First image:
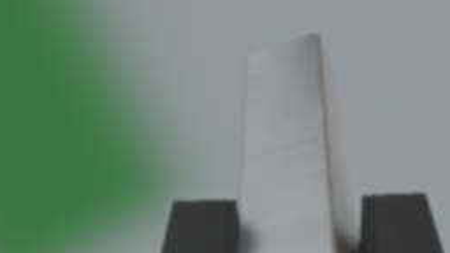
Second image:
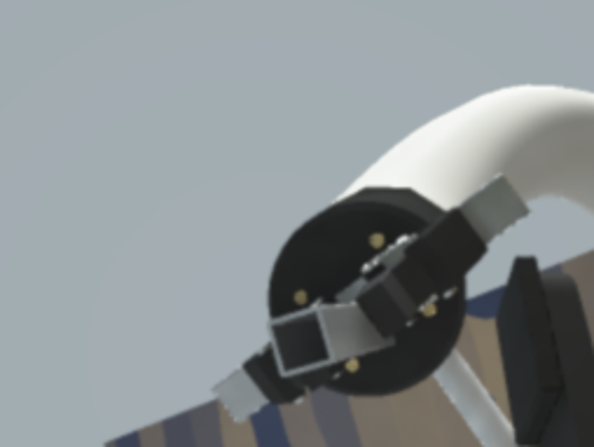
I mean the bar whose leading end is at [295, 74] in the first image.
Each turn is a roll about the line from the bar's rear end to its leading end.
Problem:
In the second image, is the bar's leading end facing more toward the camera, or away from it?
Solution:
Toward
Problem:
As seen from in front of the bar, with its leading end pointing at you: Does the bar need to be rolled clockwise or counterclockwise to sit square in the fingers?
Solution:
Counterclockwise
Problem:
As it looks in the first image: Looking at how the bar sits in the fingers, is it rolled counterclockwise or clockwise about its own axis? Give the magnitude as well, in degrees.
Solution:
Counterclockwise, 19°
